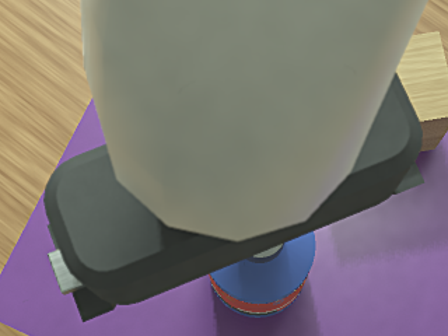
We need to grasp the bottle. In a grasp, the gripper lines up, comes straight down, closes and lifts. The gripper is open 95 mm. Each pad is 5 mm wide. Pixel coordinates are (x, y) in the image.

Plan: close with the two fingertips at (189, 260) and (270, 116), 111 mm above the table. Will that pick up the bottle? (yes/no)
no
